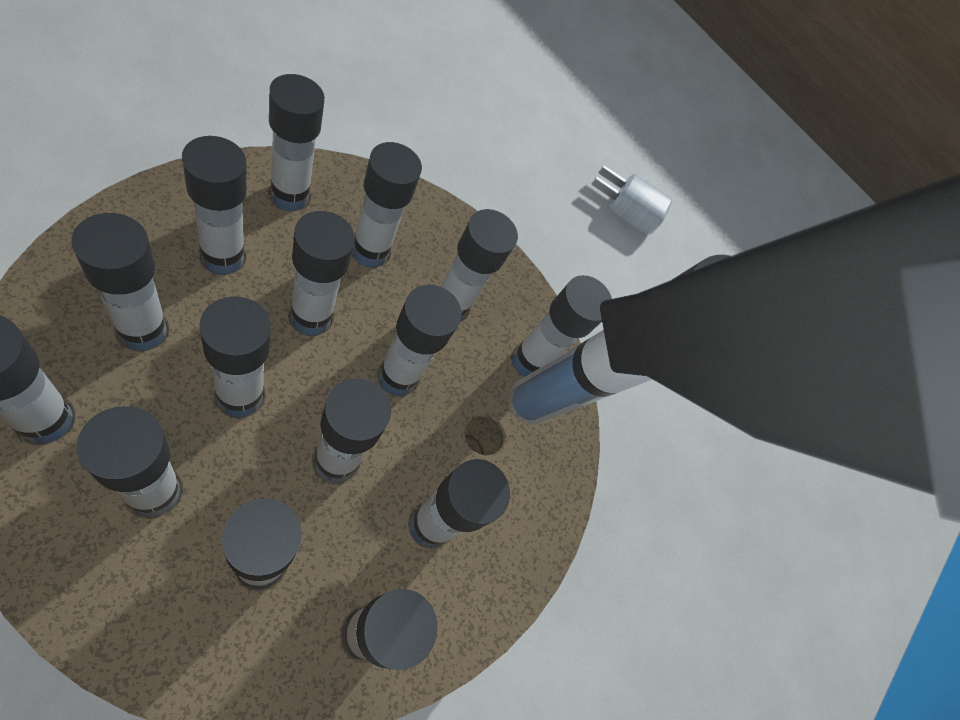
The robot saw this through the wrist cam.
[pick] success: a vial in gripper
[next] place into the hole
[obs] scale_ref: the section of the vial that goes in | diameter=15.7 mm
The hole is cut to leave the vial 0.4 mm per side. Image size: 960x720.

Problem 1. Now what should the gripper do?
Tilt the vial's tail end 10.1 degrees up in the image, pivoting on its tip. Shift the vial 3 mm up in the image. Then guide it straight in.
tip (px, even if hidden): [529, 401]
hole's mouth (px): [485, 435]
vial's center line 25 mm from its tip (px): [560, 386]
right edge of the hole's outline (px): [504, 437]
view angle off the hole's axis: 26.2 degrees
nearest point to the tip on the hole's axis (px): [530, 393]
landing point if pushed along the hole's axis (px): [484, 442]
